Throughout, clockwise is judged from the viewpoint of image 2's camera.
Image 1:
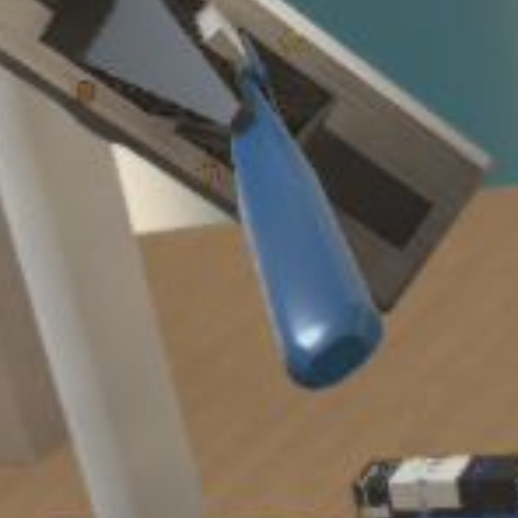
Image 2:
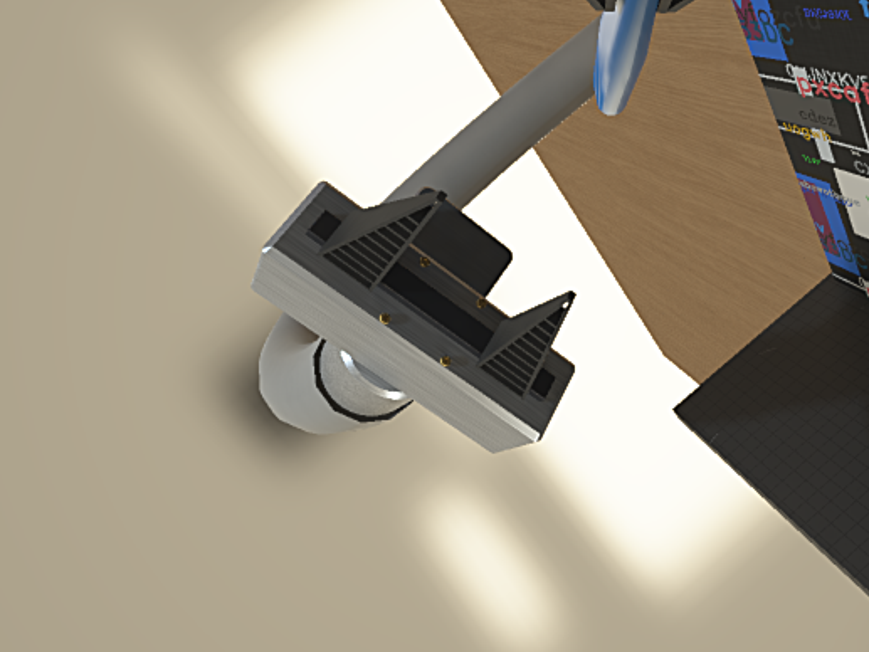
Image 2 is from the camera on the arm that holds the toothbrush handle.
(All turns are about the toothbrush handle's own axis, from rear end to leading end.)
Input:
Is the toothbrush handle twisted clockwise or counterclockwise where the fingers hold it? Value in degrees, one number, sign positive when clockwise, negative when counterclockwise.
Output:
-15
